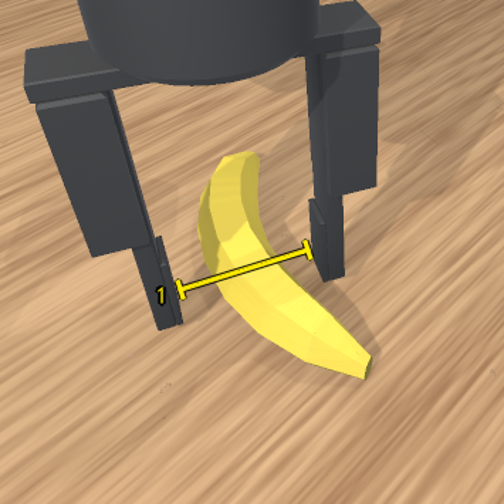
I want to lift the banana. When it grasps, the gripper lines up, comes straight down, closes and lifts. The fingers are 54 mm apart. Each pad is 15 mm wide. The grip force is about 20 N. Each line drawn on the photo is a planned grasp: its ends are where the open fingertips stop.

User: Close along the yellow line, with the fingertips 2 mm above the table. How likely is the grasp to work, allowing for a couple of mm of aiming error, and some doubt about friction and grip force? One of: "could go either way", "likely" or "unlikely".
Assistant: likely
